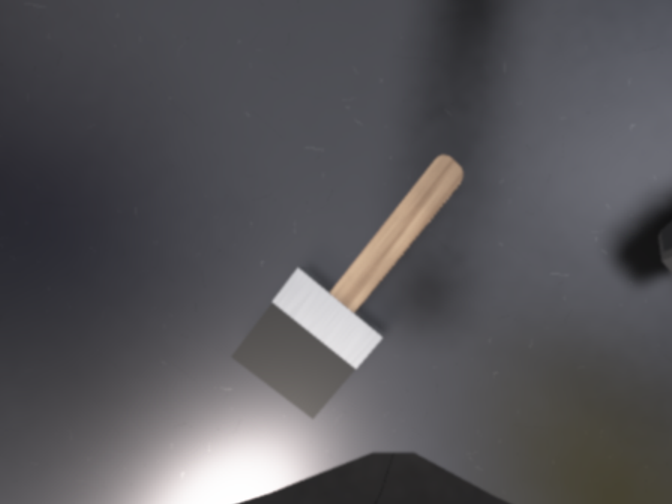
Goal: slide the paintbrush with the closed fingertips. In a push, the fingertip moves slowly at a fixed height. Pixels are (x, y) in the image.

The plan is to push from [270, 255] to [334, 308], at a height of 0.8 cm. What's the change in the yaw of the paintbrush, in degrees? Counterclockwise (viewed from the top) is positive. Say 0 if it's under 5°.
0
